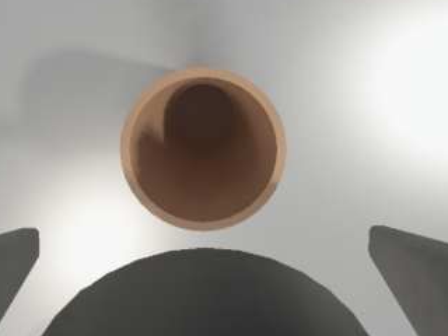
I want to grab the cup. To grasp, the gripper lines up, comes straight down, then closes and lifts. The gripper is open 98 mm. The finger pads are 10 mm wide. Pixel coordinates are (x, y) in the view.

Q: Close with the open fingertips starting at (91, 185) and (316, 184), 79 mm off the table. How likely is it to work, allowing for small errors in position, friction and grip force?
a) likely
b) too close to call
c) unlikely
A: b
